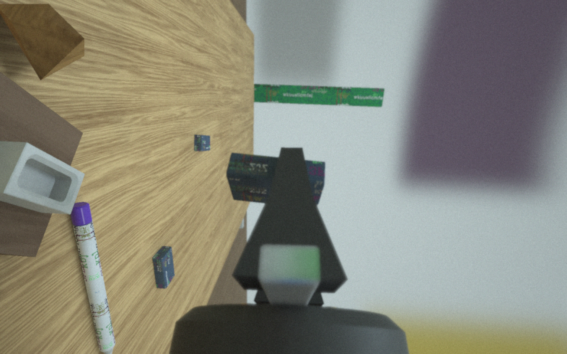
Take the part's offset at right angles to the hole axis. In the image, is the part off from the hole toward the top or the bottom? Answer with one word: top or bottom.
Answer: top
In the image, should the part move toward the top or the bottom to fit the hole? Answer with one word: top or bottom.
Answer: bottom
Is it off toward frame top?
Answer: Yes
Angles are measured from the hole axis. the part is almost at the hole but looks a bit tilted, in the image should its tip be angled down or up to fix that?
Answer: its tip should be angled down.
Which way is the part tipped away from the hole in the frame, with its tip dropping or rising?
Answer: rising
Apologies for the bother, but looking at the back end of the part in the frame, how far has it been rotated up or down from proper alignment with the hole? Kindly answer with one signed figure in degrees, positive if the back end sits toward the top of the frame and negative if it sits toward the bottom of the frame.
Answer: -3°
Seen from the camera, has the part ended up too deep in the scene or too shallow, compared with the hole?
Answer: Too shallow
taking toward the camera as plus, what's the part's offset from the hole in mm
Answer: +1.0 mm
